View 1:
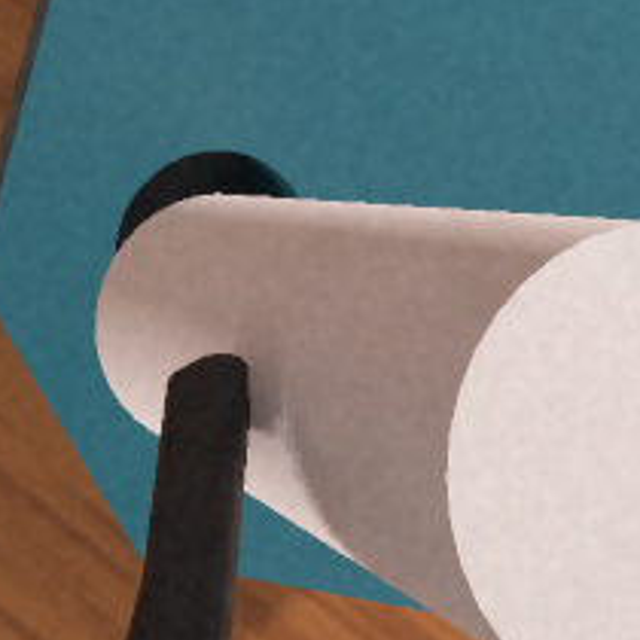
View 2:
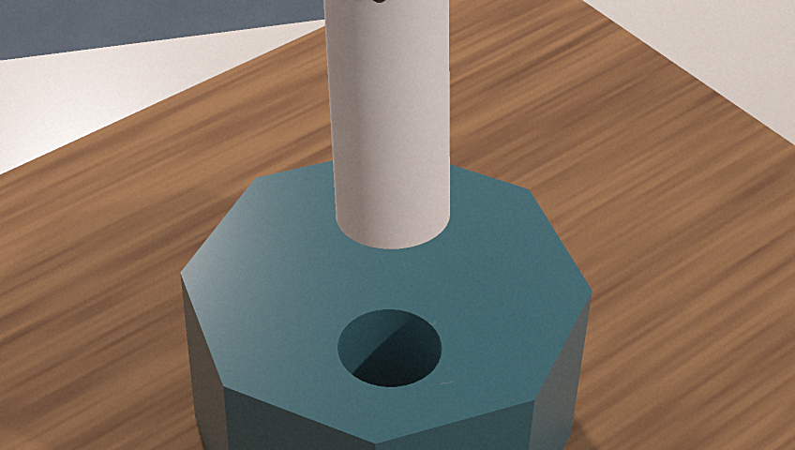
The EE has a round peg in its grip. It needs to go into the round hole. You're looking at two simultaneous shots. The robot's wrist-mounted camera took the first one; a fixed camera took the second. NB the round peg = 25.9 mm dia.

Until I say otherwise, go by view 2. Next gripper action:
Tilt the round peg's tail end 3° right and 7° toward the camera, pivoting on its tip. Shift the round peg 6.1 mm away from the camera. Then slide it straight in.
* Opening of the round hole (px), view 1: x=214, y=251
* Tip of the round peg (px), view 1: x=215, y=318
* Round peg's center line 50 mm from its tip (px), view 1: x=348, y=361
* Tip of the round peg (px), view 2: x=393, y=214
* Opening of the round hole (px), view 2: x=389, y=347
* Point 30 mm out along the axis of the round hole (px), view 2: x=391, y=263
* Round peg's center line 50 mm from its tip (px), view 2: x=386, y=22
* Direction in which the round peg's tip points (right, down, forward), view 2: [0.02, 0.80, 0.60]
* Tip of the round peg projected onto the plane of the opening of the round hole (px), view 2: x=389, y=365
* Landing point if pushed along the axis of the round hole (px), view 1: x=169, y=261

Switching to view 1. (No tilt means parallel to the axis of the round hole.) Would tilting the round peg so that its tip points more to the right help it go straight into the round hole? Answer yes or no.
yes

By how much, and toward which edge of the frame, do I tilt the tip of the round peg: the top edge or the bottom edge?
4° toward the top edge

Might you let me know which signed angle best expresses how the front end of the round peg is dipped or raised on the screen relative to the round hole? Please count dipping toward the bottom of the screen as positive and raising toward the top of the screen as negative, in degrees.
+4°
